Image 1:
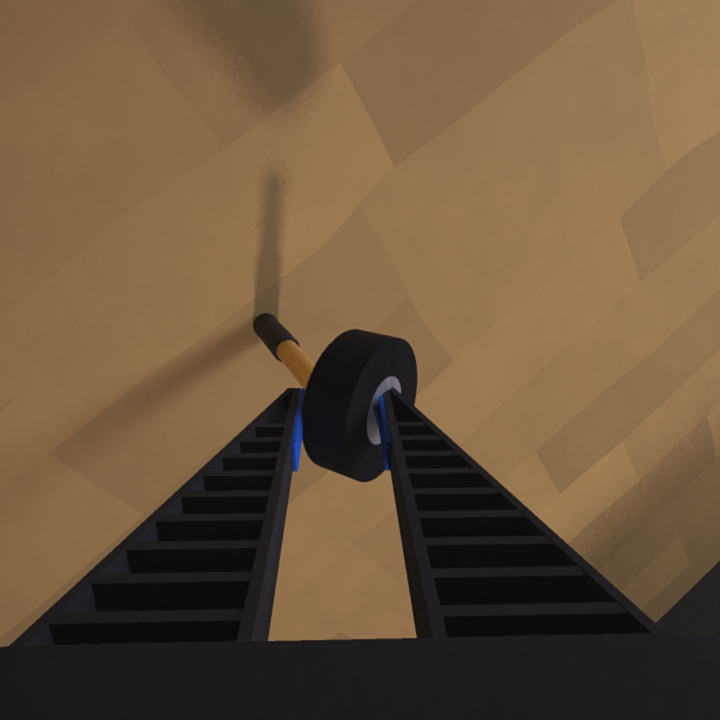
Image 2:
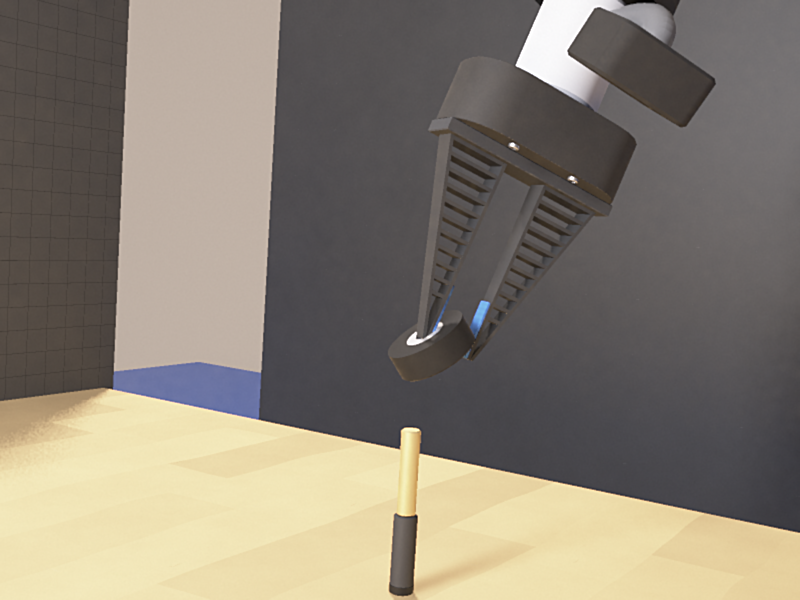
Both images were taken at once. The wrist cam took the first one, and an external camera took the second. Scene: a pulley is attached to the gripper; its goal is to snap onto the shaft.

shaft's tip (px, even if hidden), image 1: (319, 387)
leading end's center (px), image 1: (342, 397)
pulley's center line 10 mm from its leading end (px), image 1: (373, 407)
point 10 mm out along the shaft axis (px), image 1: (328, 398)
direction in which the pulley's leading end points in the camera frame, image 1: [-0.84, -0.21, 0.49]
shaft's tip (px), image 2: (411, 429)
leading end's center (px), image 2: (438, 357)
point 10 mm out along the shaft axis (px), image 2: (412, 408)
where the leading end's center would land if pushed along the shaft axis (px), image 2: (433, 435)
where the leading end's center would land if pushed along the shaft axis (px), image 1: (302, 354)
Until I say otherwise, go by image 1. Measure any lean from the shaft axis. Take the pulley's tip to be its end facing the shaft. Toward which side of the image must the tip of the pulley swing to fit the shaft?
Right
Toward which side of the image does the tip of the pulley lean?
Left
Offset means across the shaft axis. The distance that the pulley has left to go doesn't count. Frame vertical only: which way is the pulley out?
Toward the top
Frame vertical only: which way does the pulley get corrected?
Toward the bottom
